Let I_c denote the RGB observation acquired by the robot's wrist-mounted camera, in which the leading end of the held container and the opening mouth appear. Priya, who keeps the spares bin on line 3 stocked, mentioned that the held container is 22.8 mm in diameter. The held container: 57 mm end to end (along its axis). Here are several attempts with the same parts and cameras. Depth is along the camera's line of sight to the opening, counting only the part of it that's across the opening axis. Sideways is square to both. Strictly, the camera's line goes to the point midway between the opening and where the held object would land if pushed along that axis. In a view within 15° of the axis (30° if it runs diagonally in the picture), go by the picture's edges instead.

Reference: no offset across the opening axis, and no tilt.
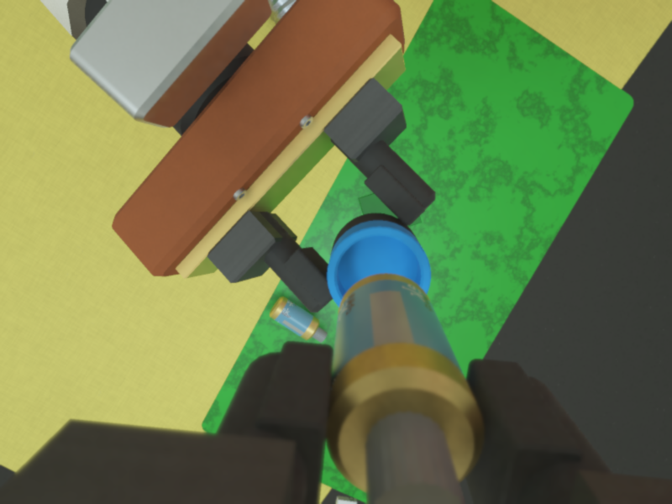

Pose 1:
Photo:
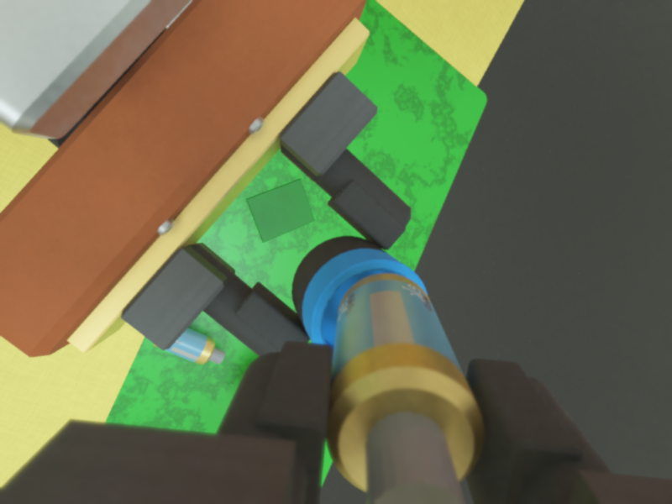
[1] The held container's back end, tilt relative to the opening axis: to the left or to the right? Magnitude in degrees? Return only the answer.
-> Left, 14°
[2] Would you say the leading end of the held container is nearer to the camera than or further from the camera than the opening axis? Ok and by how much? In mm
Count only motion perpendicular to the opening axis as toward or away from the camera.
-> Nearer, 1 mm
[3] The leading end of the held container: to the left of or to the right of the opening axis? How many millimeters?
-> Right, 3 mm
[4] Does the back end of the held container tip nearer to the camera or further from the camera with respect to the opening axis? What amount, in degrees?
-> Nearer, 14°
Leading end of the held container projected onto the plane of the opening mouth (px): [379, 309]

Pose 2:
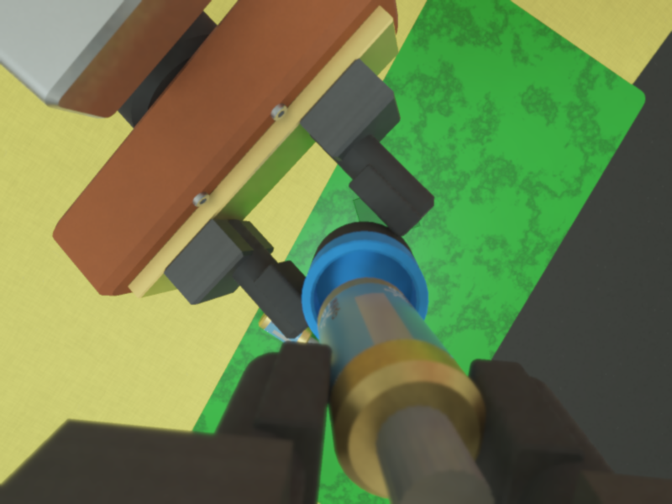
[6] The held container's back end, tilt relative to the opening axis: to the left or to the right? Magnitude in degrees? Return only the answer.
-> Right, 8°
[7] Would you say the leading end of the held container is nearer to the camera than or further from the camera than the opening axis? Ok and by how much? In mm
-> Further, 3 mm
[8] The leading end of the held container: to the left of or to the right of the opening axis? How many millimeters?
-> 0 mm
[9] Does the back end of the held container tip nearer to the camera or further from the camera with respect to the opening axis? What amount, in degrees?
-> Nearer, 2°
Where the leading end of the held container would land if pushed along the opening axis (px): [363, 312]

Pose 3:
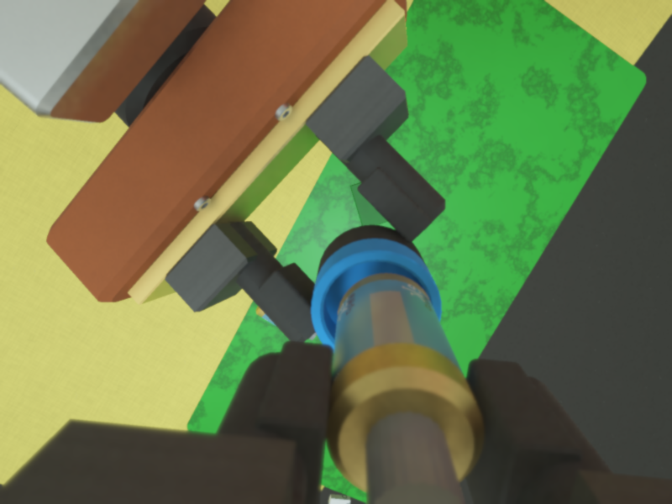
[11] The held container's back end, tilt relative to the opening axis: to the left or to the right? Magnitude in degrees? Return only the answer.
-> Left, 1°
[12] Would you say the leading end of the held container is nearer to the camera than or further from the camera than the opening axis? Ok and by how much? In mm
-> Further, 1 mm
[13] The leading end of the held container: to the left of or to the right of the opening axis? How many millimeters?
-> Right, 2 mm
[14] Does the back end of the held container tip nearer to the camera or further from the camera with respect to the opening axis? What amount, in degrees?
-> Nearer, 3°
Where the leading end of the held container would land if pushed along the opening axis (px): [384, 313]
